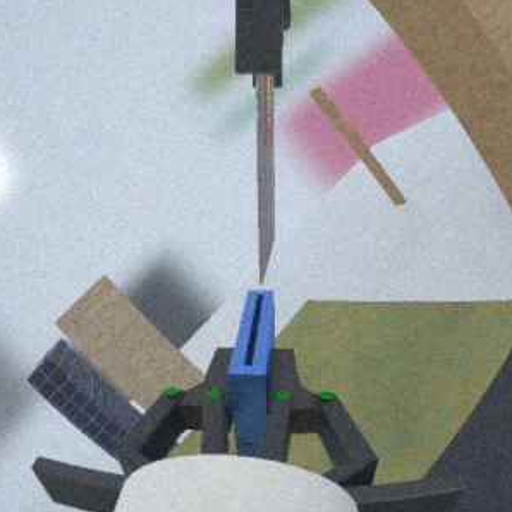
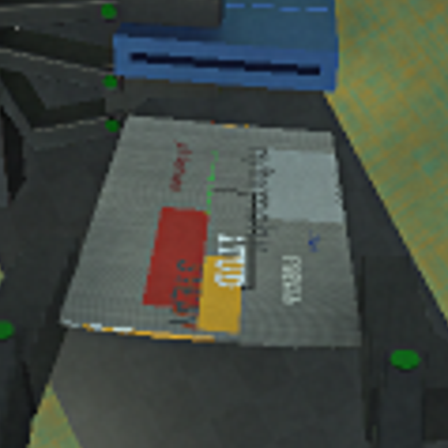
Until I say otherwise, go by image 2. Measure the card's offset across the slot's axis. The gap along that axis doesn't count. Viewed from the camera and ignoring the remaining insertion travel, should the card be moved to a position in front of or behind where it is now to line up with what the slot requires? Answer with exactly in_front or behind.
in_front

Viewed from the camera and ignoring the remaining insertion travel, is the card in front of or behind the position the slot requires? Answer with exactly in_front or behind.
behind

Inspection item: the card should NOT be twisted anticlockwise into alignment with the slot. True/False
False

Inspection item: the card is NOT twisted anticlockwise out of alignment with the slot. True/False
True

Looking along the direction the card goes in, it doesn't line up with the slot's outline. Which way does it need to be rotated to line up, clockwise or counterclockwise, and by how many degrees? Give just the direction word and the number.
counterclockwise 2

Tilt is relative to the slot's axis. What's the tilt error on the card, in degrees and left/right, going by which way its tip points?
2° left

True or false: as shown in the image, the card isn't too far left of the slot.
True

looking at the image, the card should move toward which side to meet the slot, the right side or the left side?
the left side

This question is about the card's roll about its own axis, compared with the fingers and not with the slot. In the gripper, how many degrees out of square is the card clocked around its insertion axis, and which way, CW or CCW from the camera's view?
3° CW

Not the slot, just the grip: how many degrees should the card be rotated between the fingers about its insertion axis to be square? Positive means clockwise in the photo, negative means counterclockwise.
-3°
